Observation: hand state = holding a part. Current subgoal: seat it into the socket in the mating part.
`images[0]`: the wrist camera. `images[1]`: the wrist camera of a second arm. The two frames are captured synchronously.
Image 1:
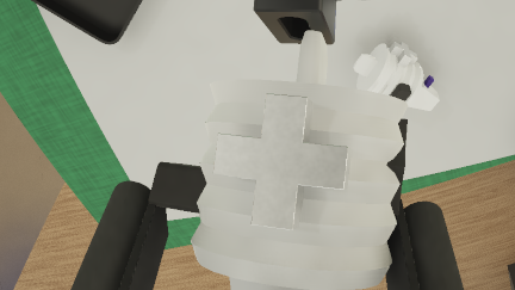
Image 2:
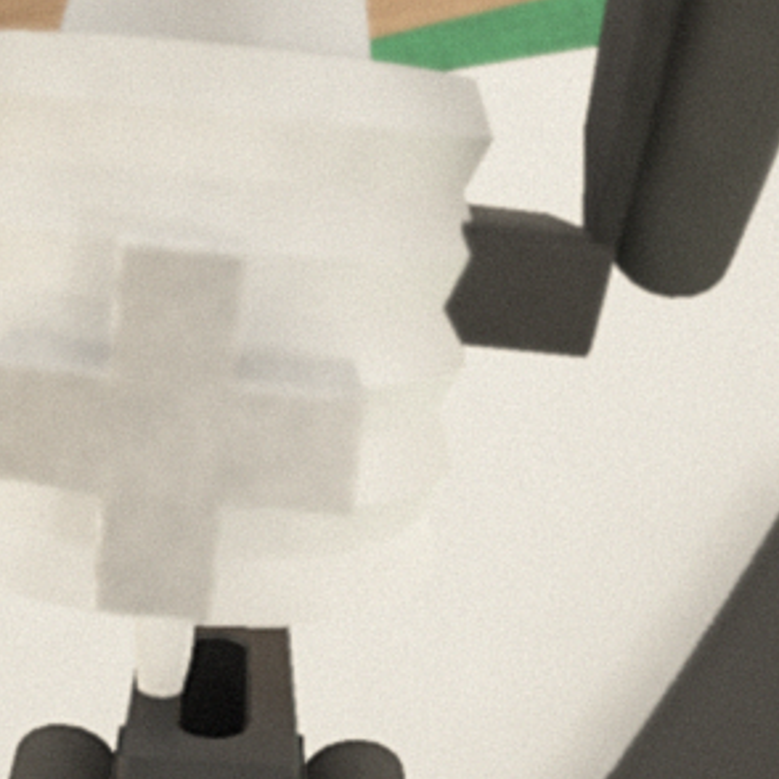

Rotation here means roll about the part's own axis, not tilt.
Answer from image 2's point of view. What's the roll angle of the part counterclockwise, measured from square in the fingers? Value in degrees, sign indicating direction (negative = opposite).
10
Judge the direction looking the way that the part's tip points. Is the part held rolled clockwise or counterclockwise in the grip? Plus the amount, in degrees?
counterclockwise, 10°
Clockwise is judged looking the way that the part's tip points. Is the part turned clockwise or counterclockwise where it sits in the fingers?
counterclockwise
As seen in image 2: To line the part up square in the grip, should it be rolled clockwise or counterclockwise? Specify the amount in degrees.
clockwise, 10°
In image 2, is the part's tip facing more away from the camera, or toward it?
away
